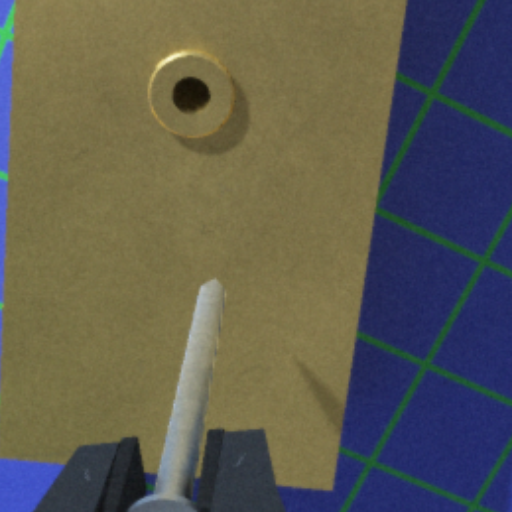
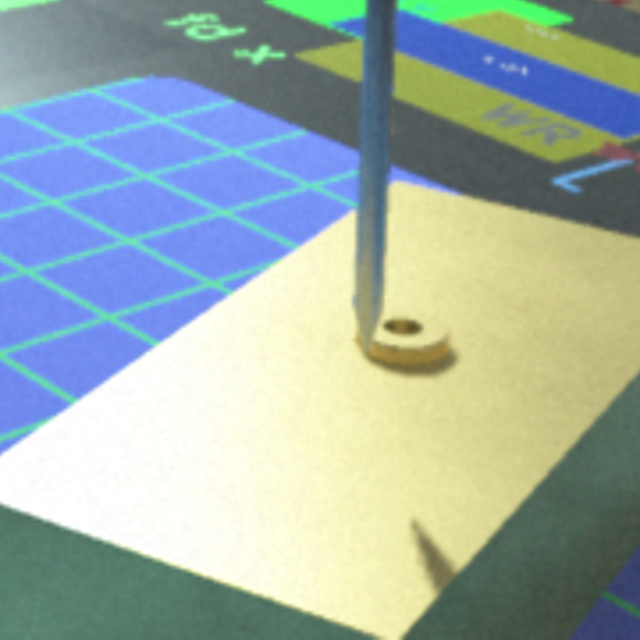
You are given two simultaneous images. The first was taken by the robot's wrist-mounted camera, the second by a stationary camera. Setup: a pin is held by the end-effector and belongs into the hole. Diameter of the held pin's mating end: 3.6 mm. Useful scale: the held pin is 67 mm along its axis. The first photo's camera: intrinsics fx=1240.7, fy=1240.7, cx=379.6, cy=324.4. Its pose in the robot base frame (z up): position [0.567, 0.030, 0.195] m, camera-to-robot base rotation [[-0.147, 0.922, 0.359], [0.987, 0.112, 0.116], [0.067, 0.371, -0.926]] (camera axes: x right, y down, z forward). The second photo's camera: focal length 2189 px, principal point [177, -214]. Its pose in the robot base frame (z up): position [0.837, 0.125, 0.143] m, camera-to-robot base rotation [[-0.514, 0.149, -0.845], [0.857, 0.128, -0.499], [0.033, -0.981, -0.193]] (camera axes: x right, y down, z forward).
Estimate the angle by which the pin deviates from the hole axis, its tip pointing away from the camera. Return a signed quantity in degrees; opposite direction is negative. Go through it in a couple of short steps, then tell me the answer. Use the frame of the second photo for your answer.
Tip at [366, 351]
30 mm back along its center line: [377, 99]
If it were straight, that would be at [379, 99]
The difference has a component of 0.2 px further from the camera
At about 2.96 px/mm, that's 0.2 / 2.96 = 0.1 mm
Its tail end leans asin(0.1 / 30) = 0° that way
=> 0

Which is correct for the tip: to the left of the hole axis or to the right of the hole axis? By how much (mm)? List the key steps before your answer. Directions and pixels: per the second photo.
Tip at [366, 351], hole at [402, 327]
Gap along the axis ≈ 7.6 mm
Pushed straight in, it lands at [363, 413]
Its miss has a component of 34.8 px to the left
Scale that way ≈ 8.42 px/mm
Offset = 34.8 / 8.42 = 4.1 mm
=> 4.1 mm left

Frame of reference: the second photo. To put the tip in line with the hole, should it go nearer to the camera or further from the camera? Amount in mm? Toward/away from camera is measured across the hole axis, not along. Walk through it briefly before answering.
The second photo: tip at [366, 351], hole at [402, 327]
The first photo: tip at [215, 280], hole at [191, 96]
Let g be the gap along the axis, d the offset away from the second photo's camera, and s the offset to the right in the second photo
s ≈ -4.1 mm
In the second photo it looks -3.0 mm out along the axis: 0.91 g + 0.42 d = -3.0
In the first photo it looks 22.3 mm out along the axis: 0.21 g - 0.76 d - 0.61 s = 22.3
Solving: g = 7.7 mm, d = -23.9 mm
=> 23.9 mm further
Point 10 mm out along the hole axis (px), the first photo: [185, 111]
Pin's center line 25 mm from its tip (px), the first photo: [201, 351]
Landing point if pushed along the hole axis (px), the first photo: [218, 262]

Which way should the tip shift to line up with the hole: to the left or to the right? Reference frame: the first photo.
Left

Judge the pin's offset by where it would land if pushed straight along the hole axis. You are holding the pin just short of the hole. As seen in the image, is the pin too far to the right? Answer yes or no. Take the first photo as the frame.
Yes

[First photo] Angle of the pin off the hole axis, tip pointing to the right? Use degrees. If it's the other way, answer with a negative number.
+1
